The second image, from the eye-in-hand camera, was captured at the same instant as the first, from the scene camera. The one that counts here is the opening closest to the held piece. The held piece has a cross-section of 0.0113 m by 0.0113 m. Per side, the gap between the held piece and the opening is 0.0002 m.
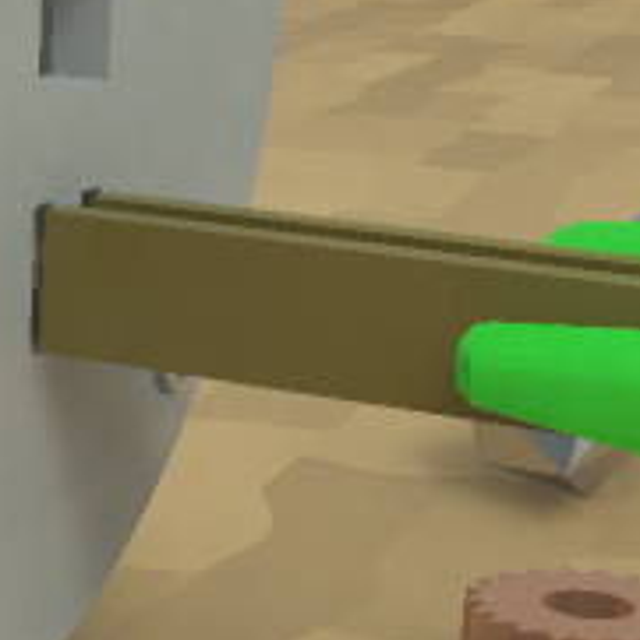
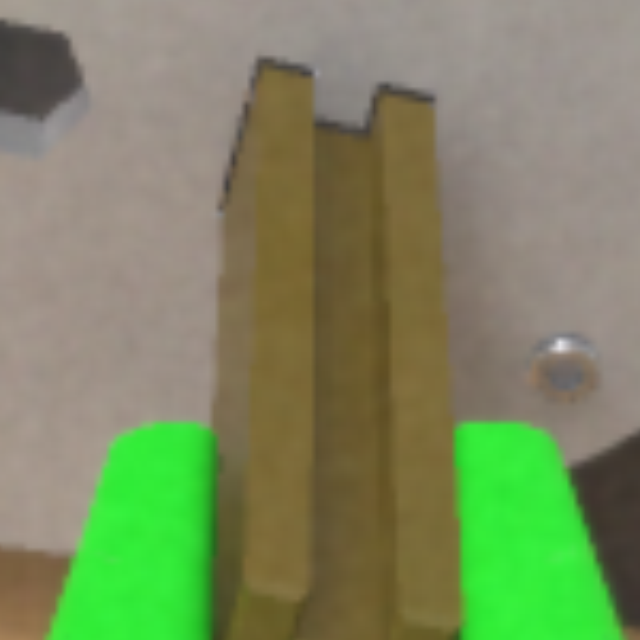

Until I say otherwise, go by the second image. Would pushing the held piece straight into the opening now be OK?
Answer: Yes. It's lined up and straight, so slide it straight in.
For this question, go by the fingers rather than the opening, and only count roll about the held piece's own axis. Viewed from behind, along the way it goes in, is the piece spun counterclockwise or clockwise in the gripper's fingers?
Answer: clockwise
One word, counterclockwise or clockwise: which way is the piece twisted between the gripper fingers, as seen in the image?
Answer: clockwise
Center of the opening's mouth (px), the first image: x=67, y=269
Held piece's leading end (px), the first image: x=69, y=269
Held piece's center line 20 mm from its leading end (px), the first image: x=301, y=302
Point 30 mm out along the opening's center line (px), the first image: x=424, y=317
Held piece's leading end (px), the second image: x=326, y=158
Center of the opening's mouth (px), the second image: x=326, y=156
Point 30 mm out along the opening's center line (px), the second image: x=331, y=412
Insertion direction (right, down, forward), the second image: [-0.02, -0.60, 0.80]
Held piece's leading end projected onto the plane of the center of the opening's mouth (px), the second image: x=326, y=156
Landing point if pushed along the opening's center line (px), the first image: x=67, y=269
